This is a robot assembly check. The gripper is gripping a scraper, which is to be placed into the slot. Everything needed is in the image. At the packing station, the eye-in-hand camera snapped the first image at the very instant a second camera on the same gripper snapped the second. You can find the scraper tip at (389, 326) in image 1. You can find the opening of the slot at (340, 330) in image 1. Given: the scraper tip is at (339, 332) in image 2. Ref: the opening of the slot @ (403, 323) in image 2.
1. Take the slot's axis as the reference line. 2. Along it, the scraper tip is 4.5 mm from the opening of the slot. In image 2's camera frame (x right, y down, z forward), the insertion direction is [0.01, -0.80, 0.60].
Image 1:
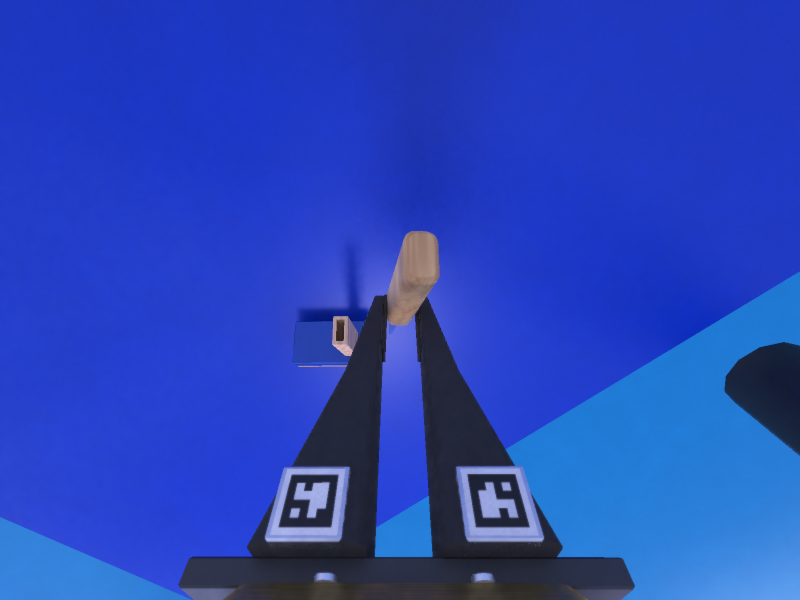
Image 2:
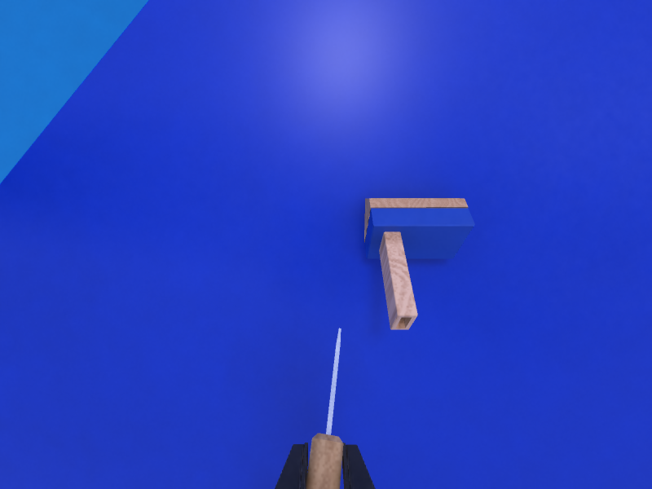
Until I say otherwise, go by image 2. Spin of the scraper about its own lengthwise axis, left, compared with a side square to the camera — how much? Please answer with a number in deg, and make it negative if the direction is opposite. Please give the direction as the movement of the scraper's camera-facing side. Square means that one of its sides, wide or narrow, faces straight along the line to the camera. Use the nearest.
0
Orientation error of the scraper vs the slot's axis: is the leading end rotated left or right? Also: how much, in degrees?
Right, 8 degrees
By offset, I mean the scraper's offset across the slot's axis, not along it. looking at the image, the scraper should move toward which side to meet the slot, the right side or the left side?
the right side
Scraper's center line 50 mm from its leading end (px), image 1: (399, 305)
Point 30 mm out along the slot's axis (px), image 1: (331, 319)
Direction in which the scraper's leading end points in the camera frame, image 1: [-0.12, 0.29, 0.95]
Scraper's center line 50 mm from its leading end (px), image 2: (326, 448)
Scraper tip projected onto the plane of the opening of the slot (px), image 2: (339, 323)
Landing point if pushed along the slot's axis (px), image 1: (389, 327)
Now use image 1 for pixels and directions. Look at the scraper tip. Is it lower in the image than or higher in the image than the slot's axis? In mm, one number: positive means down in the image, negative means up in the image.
-1.4
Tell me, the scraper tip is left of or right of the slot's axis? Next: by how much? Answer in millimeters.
Right, 33.8 mm
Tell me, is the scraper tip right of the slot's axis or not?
Yes
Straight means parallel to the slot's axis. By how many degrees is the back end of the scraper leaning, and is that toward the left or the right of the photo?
8°, toward the right.
